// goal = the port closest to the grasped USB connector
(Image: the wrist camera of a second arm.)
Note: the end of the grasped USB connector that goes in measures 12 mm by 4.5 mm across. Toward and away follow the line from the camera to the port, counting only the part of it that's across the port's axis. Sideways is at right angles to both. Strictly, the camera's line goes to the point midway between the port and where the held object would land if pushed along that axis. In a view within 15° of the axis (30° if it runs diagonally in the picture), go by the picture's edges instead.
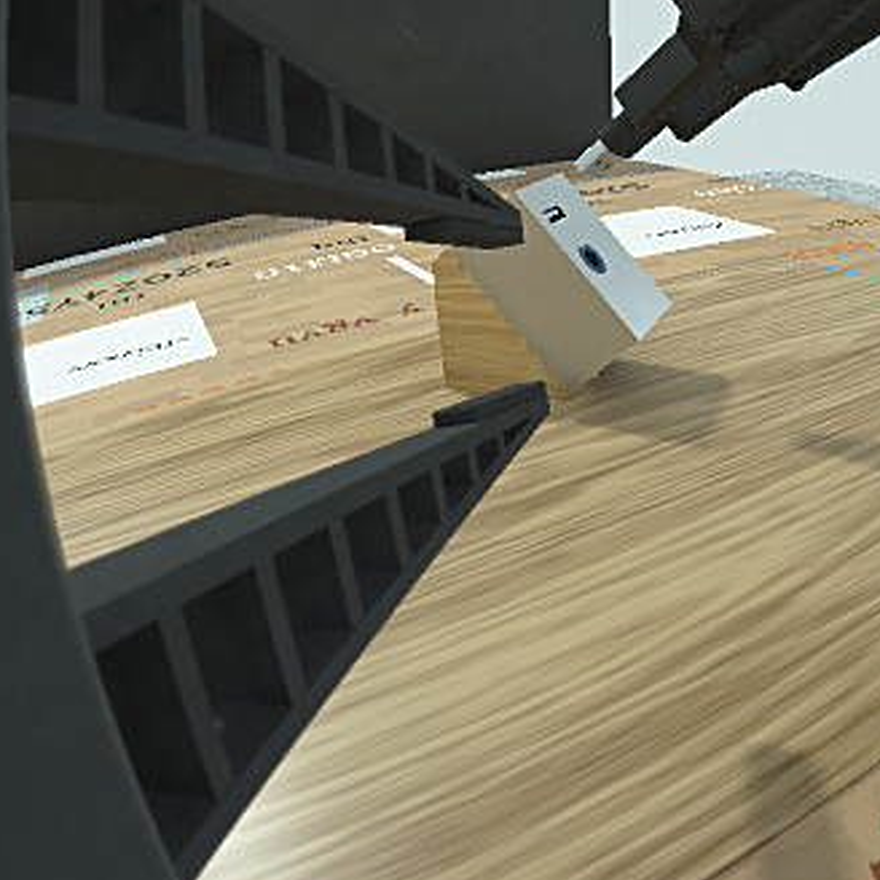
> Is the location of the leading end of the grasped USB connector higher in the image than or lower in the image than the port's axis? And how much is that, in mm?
Higher, 3 mm
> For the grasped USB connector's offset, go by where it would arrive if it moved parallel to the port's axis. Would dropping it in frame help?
Yes
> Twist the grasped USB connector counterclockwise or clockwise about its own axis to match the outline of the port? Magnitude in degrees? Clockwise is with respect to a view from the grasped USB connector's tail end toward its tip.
Can't tell exactly from this view: somewhere between 13.0 degrees counterclockwise and 47.0 degrees counterclockwise. I'd look again from closer, or from another side.
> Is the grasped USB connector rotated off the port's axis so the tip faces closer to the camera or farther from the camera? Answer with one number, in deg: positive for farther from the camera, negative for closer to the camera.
-2.3
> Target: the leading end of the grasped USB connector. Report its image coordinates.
(587, 170)
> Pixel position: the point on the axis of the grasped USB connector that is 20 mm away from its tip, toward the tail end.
(632, 129)
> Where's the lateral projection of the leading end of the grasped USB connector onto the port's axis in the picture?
(592, 179)
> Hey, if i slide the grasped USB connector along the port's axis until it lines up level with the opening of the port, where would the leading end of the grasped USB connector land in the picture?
(549, 205)
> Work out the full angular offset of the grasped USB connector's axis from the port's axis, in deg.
2.3 degrees
